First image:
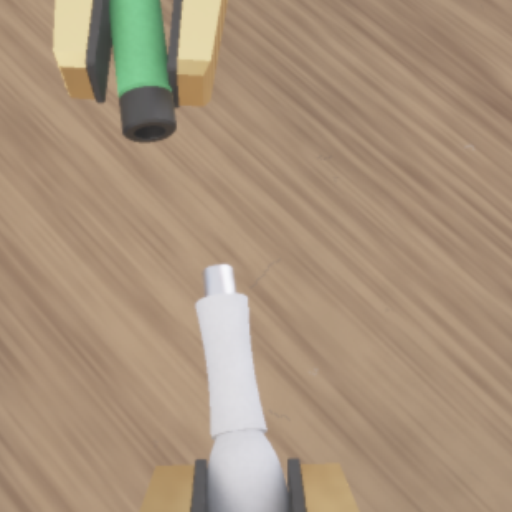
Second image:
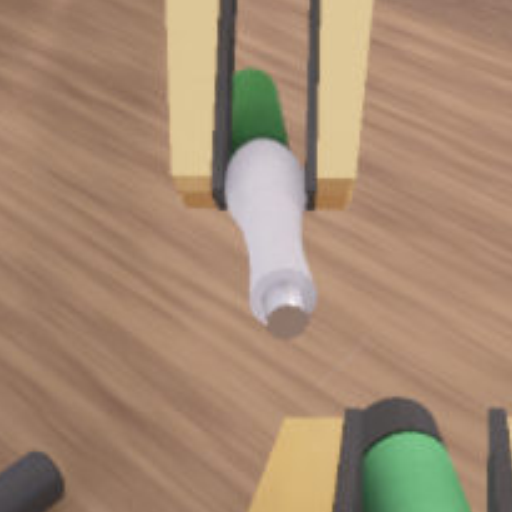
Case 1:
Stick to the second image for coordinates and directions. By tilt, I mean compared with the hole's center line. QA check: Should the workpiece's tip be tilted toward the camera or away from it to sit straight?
The tip should be tilted 6.3° toward the camera.

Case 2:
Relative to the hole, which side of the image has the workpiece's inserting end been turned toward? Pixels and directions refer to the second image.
Left

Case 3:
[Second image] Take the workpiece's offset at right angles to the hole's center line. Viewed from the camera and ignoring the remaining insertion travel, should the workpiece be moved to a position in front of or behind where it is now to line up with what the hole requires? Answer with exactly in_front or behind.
behind

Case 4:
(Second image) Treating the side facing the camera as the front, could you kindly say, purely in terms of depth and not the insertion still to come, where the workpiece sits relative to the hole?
In front of it

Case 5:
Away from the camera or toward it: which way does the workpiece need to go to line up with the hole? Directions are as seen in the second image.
away

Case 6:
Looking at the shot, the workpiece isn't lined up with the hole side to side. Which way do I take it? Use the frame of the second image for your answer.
Right

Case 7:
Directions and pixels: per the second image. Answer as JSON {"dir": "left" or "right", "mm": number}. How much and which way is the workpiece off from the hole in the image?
{"dir": "left", "mm": 6.6}
